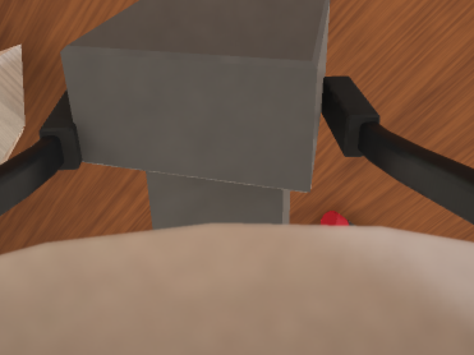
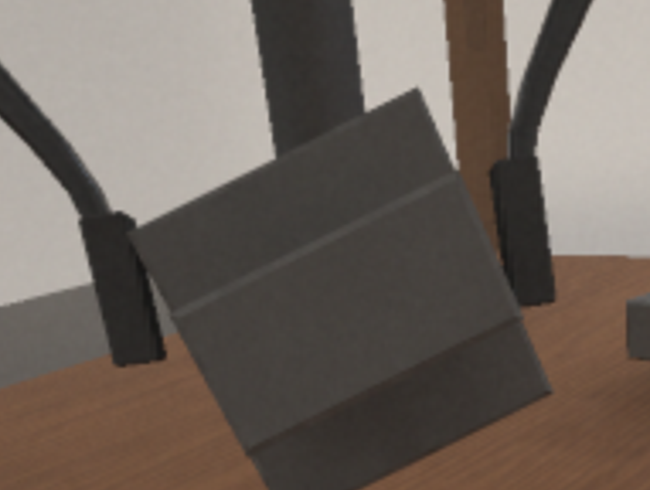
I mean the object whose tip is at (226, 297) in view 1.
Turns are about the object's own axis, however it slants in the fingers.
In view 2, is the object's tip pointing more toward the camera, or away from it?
Toward
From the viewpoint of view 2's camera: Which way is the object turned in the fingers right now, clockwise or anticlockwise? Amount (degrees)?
Anticlockwise, 17°
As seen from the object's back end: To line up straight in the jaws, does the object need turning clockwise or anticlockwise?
Anticlockwise
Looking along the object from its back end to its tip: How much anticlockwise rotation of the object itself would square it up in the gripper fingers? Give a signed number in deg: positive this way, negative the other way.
17
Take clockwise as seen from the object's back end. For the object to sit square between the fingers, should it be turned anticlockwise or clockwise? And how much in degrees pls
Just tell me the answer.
Anticlockwise, 17°
